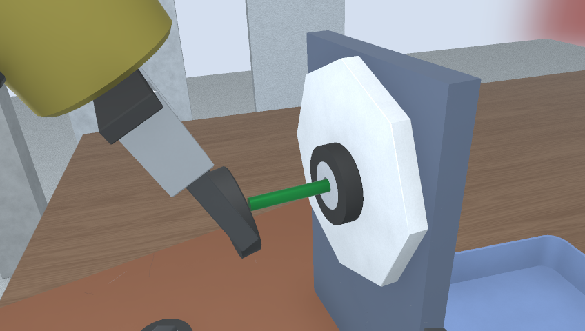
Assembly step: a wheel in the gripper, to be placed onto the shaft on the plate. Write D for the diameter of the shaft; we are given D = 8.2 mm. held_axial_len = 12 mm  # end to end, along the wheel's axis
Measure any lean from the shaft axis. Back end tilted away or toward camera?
away

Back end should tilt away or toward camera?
toward

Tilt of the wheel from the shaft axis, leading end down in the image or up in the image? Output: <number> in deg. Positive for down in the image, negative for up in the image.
-11

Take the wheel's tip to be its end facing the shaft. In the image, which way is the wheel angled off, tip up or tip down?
Tip up

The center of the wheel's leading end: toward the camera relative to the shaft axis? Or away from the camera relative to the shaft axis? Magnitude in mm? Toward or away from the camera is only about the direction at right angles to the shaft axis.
Unclear from this view: somewhere between 20.0 mm toward and 8.0 mm toward. I'd look again from closer, or from another side.
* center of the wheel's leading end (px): [242, 207]
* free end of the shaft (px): [249, 204]
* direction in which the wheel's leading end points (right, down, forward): [0.88, -0.39, 0.27]
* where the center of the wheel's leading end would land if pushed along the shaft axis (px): [253, 204]
